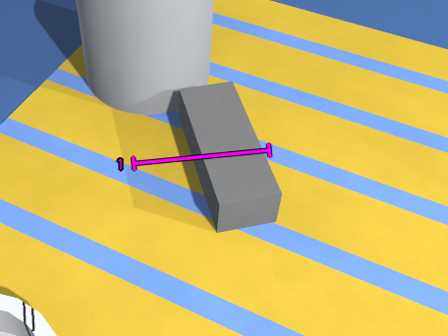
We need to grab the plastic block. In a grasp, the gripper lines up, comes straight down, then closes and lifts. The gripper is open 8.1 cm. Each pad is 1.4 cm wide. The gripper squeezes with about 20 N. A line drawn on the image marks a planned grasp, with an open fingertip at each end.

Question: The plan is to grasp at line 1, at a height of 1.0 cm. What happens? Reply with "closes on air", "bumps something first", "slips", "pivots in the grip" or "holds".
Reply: holds
